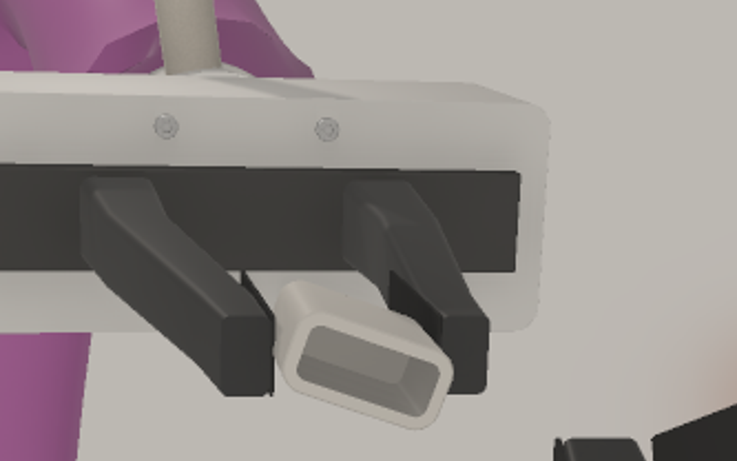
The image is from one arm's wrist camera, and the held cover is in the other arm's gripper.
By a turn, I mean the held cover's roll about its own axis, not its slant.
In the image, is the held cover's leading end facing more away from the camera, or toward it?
Toward

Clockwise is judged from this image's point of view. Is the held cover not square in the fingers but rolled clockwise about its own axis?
Yes
